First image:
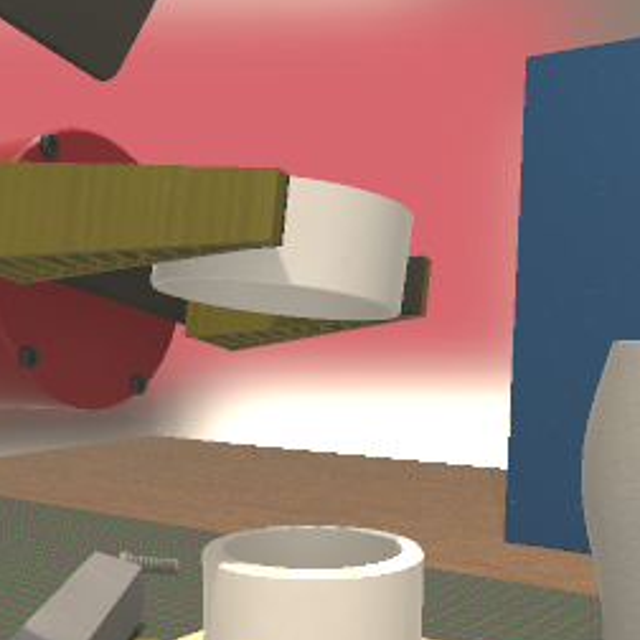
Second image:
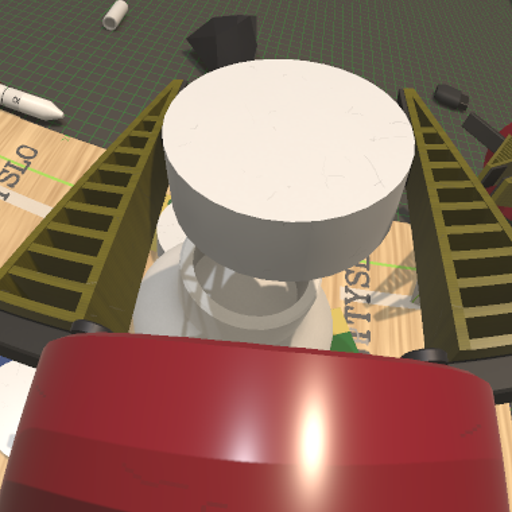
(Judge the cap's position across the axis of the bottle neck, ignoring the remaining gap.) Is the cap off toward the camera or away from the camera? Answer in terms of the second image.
toward the camera
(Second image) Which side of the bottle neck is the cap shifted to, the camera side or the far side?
The camera side, 8.5 mm.
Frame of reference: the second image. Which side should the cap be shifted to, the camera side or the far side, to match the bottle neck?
The far side, 8.5 mm.
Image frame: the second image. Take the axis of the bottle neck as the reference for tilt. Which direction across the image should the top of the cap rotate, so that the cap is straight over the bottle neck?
Right
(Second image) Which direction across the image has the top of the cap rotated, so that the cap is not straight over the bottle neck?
Left
